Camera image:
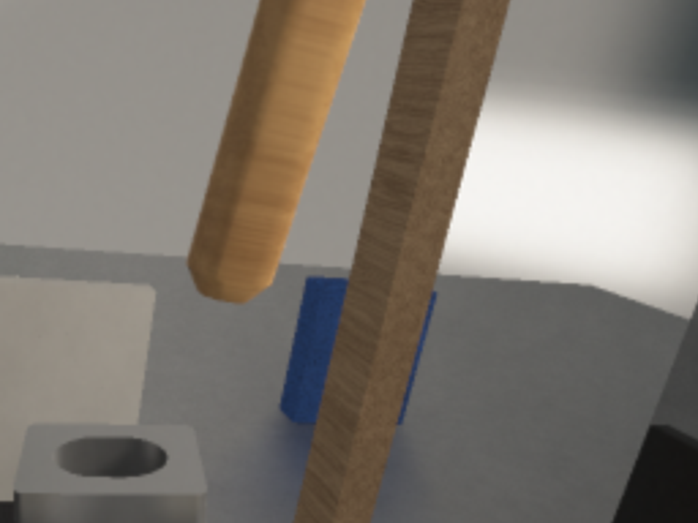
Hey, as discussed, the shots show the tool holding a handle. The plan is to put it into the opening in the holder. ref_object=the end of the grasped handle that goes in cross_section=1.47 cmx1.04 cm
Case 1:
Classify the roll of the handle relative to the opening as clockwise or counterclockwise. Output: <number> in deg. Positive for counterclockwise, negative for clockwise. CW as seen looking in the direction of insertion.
+11
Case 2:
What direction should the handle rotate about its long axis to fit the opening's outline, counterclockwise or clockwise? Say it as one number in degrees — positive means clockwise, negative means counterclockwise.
+11
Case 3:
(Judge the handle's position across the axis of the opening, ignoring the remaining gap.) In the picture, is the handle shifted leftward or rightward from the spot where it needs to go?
It's shifted rightward.
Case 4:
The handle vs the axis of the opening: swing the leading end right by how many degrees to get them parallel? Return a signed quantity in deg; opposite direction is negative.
+13
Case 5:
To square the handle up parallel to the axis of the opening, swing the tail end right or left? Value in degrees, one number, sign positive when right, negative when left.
-13
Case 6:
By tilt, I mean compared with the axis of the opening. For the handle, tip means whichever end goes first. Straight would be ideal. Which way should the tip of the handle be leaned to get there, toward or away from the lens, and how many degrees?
Toward the lens, 4°
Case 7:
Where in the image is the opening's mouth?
[110, 456]
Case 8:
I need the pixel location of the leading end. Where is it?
[222, 294]
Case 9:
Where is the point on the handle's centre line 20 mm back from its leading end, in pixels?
[258, 176]
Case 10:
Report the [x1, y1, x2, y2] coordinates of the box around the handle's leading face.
[196, 286, 247, 303]
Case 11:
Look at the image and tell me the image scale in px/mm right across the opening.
5.5
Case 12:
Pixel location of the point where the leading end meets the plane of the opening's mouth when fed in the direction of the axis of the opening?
[212, 459]
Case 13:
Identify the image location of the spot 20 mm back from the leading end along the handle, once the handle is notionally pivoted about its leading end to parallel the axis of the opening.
[229, 171]
